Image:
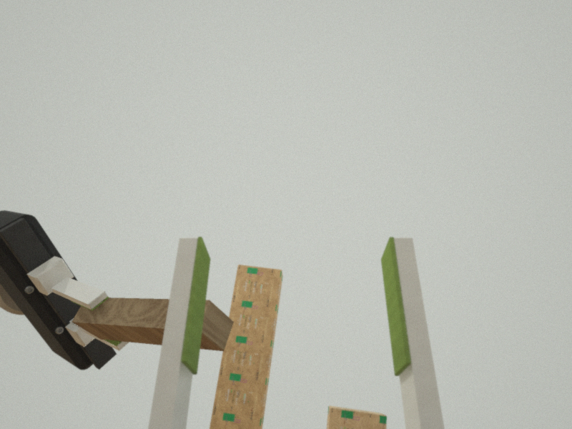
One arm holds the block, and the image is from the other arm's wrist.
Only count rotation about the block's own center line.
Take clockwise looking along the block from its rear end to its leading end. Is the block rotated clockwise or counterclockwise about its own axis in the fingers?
Clockwise

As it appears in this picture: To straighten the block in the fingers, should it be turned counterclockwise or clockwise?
Clockwise

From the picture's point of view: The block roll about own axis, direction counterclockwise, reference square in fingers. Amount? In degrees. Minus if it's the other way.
19

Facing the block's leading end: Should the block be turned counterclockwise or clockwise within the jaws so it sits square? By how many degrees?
19° clockwise

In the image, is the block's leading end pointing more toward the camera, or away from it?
Toward
